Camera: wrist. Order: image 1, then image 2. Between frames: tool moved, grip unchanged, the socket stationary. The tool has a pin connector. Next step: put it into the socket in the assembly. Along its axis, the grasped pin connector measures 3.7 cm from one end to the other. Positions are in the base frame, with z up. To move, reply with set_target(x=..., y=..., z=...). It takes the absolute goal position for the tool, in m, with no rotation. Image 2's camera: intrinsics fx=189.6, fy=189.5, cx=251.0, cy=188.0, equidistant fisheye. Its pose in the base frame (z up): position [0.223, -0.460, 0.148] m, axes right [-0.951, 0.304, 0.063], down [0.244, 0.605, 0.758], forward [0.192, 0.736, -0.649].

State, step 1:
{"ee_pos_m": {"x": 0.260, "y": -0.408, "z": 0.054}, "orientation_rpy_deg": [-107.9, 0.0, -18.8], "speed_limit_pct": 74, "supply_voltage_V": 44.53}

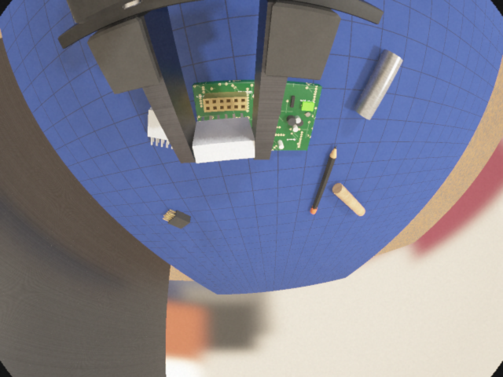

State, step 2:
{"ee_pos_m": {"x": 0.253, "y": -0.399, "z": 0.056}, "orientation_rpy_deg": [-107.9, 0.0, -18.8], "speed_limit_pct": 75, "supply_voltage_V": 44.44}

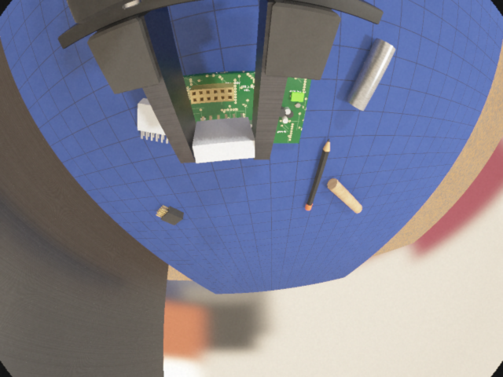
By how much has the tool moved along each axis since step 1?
{"x": -0.007, "y": 0.009, "z": 0.002}

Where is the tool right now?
{"x": 0.253, "y": -0.399, "z": 0.056}

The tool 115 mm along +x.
set_target(x=0.368, y=-0.399, z=0.056)

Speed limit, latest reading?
75%
